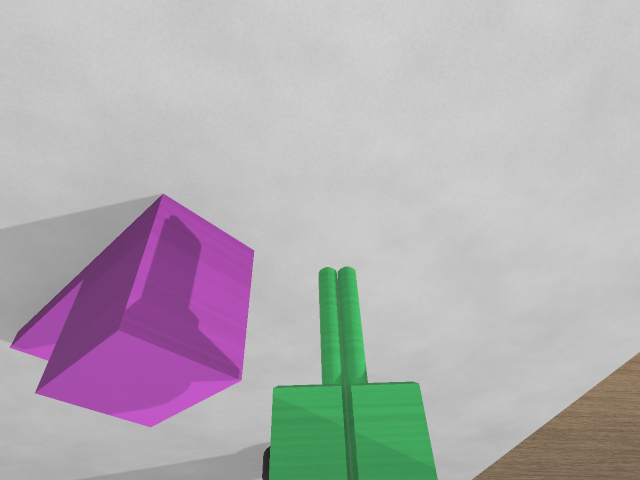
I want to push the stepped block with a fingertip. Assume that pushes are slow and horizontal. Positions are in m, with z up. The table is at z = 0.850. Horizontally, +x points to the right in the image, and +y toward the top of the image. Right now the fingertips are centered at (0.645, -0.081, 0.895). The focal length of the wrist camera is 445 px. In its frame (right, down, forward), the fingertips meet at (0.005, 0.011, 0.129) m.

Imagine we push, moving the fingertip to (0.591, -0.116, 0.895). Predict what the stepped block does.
It slides along with almost no turn.
